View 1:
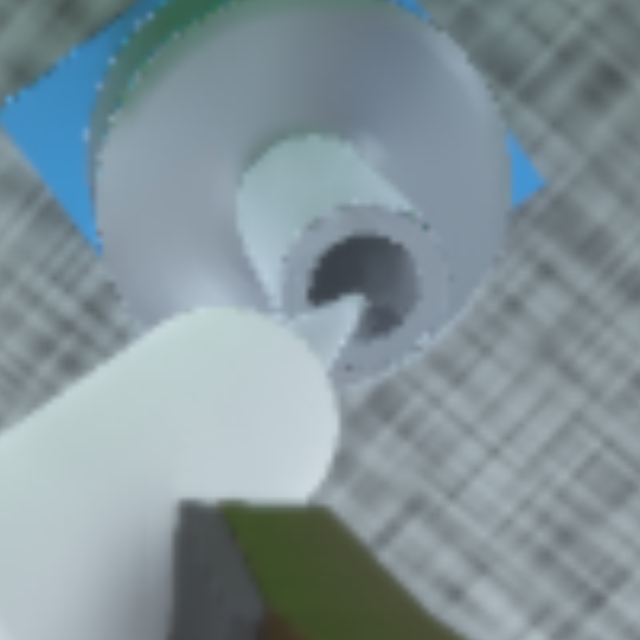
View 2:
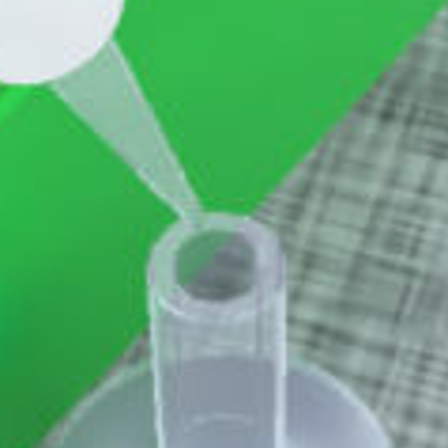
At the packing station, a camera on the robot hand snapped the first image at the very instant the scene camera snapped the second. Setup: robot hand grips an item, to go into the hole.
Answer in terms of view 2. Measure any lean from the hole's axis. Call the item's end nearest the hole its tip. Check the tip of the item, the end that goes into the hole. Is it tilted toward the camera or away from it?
Away from it

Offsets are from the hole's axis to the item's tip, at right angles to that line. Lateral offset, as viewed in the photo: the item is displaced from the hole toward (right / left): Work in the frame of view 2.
Left

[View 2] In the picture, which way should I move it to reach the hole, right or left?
right

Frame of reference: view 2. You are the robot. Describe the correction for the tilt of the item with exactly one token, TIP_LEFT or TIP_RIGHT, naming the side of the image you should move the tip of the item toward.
TIP_LEFT

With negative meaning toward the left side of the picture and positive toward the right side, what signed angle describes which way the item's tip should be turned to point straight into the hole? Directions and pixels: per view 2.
-19°

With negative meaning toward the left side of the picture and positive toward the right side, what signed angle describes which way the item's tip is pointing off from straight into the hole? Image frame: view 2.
+19°
